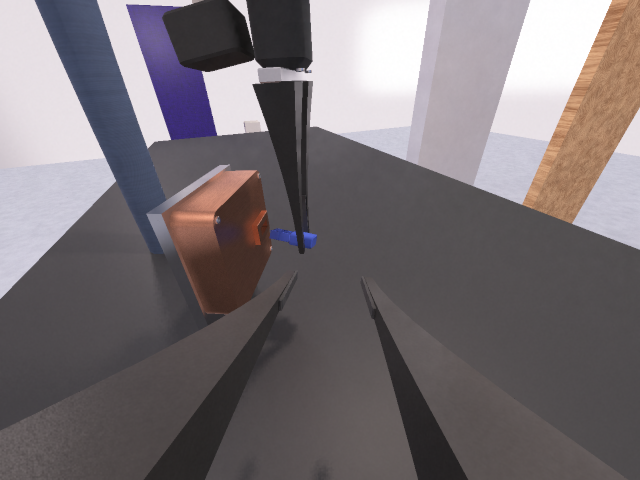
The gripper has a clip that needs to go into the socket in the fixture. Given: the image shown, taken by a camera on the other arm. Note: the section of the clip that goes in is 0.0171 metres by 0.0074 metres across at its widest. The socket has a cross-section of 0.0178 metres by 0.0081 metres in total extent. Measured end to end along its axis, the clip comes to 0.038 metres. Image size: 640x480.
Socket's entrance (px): (264, 227)
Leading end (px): (273, 233)
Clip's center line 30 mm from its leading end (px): (305, 239)
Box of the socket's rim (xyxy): [260, 218, 267, 235]
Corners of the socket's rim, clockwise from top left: (266, 218), (267, 226), (262, 235), (260, 228)
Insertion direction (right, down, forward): [-0.99, -0.02, 0.10]
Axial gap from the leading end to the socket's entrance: 11 mm
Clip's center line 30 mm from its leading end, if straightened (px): (306, 233)
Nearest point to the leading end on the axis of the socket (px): (275, 227)
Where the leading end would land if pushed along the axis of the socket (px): (261, 232)
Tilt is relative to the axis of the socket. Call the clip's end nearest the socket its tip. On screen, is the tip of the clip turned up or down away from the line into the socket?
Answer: up
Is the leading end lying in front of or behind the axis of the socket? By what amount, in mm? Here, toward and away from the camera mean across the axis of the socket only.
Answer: Hard to tell from this view: somewhere between 13 mm in front and 0 mm. I'd look again from closer, or from another side.
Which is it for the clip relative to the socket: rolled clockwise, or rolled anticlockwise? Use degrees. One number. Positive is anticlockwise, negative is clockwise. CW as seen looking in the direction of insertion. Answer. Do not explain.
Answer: -24
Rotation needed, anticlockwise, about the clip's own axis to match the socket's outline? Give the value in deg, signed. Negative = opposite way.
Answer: 24
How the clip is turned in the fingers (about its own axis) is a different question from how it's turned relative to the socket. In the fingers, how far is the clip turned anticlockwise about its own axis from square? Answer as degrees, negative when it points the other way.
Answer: -23
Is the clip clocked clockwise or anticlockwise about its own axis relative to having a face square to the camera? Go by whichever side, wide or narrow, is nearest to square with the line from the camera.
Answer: Anticlockwise
